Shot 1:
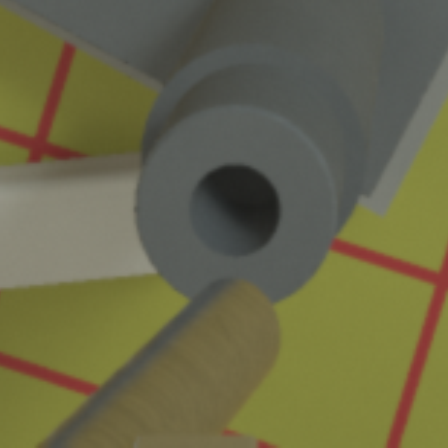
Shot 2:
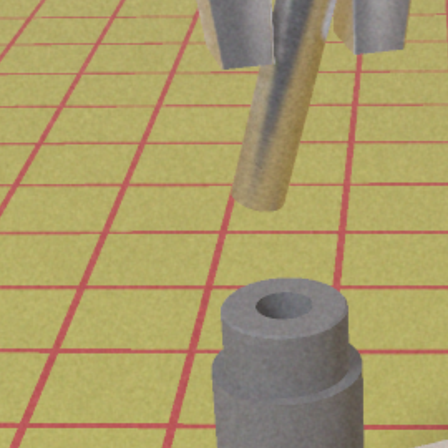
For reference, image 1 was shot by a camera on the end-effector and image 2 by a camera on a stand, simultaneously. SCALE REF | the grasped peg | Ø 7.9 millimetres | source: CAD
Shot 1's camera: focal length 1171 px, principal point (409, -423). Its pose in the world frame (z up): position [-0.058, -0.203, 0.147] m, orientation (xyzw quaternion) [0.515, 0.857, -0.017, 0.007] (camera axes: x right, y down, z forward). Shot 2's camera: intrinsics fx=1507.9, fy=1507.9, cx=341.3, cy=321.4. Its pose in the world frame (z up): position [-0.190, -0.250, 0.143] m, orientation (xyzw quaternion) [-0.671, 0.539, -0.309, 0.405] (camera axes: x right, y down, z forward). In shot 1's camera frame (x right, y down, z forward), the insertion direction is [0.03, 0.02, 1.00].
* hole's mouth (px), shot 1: (234, 210)
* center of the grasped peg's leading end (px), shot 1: (233, 333)
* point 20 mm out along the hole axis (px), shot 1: (188, 346)
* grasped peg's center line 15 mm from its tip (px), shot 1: (143, 431)
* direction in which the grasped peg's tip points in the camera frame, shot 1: [0.25, 0.18, 0.95]
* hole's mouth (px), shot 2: (284, 305)
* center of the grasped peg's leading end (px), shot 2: (257, 196)
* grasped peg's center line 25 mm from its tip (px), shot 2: (296, 39)
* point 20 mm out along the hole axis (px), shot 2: (278, 182)
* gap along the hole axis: 18 mm
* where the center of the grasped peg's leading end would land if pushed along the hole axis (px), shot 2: (263, 308)
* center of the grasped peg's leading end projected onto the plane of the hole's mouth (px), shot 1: (268, 212)

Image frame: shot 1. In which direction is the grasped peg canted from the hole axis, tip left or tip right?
right

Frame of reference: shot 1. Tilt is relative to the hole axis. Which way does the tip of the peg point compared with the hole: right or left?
Right

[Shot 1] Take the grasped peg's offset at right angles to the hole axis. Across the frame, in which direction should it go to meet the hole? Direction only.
left

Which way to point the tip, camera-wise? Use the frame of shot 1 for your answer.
Toward the camera.

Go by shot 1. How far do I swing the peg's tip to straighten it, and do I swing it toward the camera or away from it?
5°, toward the camera
